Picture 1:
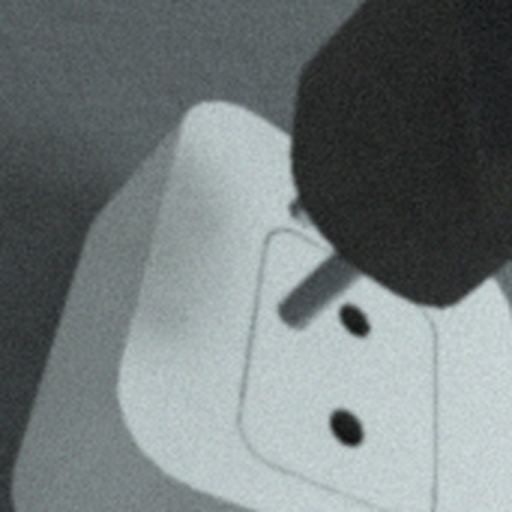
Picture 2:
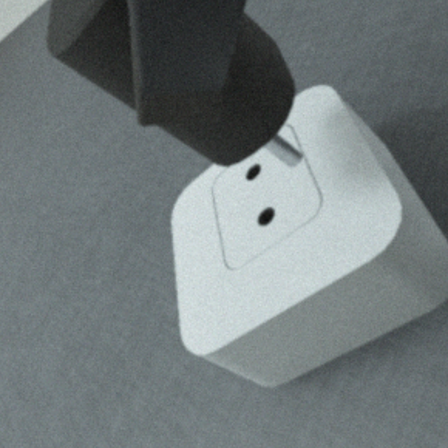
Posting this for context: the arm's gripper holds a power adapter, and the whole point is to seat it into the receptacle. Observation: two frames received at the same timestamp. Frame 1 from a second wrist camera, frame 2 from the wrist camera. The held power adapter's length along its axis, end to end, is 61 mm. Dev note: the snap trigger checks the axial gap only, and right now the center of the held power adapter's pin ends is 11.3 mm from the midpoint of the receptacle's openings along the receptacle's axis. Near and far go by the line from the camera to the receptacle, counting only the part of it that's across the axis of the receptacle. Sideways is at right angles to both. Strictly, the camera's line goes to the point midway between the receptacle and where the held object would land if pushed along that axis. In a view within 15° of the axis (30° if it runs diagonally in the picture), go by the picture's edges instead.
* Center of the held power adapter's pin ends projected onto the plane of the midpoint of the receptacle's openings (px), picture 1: (244, 308)
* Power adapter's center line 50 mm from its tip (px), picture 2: (129, 8)
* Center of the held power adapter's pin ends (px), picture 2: (285, 134)
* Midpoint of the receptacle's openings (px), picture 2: (259, 193)
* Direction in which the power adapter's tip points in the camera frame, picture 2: [0.73, 0.39, 0.56]

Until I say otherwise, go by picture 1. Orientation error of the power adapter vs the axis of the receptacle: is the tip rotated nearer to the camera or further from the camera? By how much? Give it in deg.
Nearer, 5°

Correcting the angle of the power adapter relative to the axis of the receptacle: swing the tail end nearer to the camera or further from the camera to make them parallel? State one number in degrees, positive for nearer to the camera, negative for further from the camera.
5
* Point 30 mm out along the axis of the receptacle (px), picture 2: (183, 133)
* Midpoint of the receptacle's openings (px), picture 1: (351, 372)
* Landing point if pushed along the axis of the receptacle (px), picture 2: (311, 158)
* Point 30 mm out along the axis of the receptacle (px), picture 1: (499, 261)
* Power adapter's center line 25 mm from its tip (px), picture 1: (430, 137)
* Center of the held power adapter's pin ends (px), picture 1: (294, 264)

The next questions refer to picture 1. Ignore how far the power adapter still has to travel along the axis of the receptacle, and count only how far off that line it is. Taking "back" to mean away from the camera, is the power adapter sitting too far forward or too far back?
too far forward

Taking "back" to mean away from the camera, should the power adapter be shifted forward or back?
back

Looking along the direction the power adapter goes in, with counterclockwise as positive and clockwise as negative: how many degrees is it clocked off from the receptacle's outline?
-2°
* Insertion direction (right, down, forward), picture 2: [0.72, 0.47, 0.51]

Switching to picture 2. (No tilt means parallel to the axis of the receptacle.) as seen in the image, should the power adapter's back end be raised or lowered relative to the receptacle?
it should be raised.

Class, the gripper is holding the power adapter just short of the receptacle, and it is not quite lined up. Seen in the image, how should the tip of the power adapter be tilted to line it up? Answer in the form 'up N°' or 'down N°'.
down 3°
